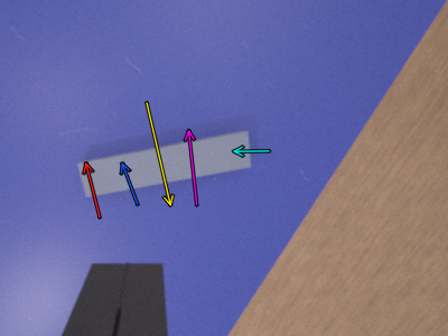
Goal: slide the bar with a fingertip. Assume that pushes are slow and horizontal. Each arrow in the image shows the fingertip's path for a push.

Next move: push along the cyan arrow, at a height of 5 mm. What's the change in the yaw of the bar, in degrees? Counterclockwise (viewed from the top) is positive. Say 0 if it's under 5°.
0
